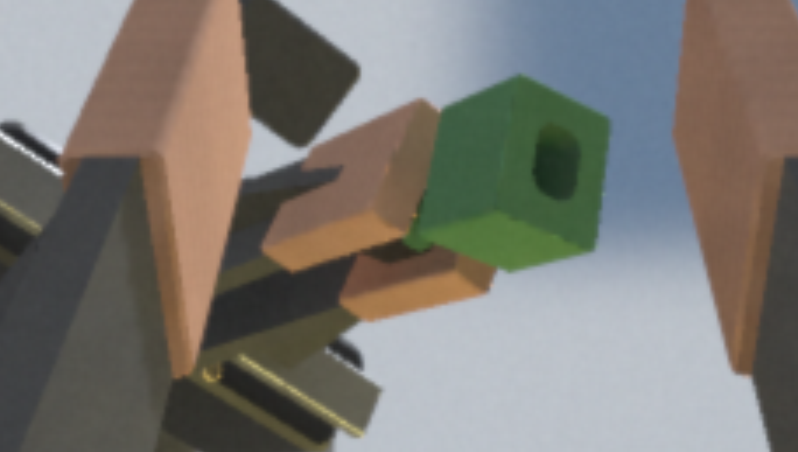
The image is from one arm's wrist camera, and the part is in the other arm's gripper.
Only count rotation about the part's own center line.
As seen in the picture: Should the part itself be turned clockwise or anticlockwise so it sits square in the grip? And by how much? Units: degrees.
clockwise, 14 degrees
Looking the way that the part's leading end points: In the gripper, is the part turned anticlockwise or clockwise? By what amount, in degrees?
clockwise, 14 degrees
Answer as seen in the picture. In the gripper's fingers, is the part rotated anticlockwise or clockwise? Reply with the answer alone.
anticlockwise
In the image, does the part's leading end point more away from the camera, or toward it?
toward
